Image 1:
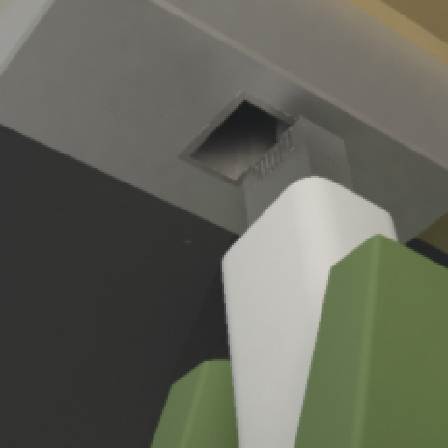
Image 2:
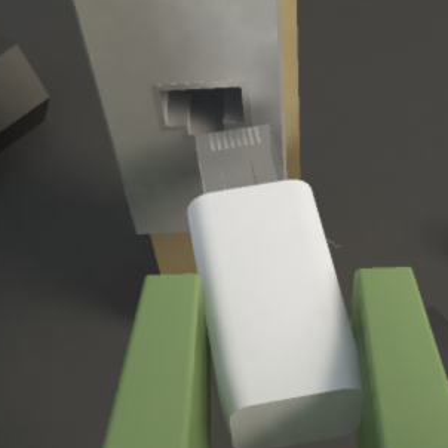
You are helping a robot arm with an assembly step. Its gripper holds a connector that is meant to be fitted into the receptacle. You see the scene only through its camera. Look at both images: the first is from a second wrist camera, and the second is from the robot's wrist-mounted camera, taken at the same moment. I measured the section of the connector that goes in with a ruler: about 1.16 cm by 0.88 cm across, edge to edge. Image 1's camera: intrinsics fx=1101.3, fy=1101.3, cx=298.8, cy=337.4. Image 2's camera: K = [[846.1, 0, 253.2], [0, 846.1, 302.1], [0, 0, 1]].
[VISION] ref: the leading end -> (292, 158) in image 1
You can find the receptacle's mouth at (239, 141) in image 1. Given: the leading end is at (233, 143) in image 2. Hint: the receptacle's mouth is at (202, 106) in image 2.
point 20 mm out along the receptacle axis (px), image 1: (236, 268)
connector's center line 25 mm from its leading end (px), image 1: (317, 305)
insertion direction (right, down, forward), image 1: [-0.01, -0.83, 0.56]
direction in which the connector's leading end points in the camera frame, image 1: [-0.11, -0.74, 0.66]
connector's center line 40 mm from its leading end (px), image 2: (283, 363)
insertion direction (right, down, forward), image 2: [-0.01, -0.83, 0.56]
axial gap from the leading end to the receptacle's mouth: 3.4 mm
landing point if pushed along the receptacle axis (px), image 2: (233, 128)
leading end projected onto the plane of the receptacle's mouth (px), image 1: (292, 138)

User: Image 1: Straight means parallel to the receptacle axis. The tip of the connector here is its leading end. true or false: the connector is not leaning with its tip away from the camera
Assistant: false

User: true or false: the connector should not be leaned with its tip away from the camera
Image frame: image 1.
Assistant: true

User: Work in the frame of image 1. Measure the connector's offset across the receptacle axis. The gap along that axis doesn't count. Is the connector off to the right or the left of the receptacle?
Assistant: It's off to the right.

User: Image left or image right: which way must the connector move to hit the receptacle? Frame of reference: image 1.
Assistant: Image left

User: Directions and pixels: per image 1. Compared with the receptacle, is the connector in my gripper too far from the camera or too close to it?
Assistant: It's too close to the camera.

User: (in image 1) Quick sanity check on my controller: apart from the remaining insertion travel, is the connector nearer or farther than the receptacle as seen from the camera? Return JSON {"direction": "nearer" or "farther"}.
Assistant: {"direction": "nearer"}

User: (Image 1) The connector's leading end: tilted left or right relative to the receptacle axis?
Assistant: left

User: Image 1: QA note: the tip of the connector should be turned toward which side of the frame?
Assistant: Right

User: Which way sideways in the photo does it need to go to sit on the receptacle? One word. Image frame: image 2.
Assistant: left

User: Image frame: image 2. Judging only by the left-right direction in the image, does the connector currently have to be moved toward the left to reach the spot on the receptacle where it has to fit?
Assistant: Yes
